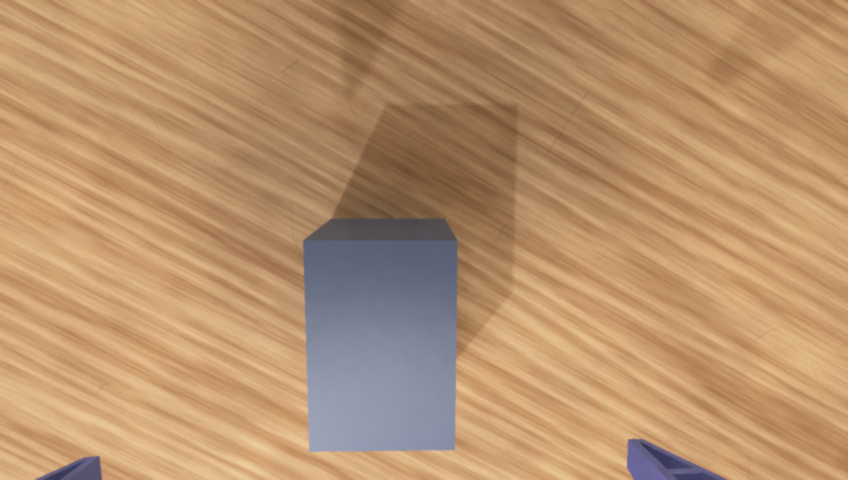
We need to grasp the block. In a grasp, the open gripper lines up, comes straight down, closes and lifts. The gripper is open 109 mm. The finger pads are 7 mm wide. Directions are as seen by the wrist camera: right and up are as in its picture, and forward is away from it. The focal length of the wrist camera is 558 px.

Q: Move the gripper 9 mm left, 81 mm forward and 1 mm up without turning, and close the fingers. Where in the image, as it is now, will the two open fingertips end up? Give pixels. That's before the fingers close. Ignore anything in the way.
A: [210, 372] and [520, 363]

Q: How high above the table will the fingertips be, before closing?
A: 42 mm

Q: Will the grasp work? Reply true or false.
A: true

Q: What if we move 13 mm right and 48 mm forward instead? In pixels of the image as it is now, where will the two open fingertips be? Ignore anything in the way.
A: [240, 403] and [612, 391]

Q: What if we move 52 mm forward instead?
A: [201, 399] and [565, 388]

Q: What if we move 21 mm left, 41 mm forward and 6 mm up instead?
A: [110, 389] and [500, 378]

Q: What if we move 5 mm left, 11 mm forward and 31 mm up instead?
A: [107, 312] and [589, 299]

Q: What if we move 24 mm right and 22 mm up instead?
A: [217, 366] and [740, 351]

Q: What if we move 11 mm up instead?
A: [101, 419] and [627, 402]
